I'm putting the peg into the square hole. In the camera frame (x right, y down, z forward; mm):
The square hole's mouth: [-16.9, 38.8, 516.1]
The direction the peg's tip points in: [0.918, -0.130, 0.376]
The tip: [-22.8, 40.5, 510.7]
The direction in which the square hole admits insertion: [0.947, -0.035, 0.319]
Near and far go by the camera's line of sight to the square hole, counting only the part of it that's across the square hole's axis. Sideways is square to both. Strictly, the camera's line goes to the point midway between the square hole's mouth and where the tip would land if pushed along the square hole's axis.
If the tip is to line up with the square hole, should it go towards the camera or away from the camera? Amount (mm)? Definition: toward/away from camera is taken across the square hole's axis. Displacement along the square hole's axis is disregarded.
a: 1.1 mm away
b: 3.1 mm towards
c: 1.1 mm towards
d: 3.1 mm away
d
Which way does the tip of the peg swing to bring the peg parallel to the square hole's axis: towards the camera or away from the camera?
towards
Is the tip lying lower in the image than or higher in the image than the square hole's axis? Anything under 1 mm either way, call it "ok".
lower
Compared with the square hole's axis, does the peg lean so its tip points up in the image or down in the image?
up
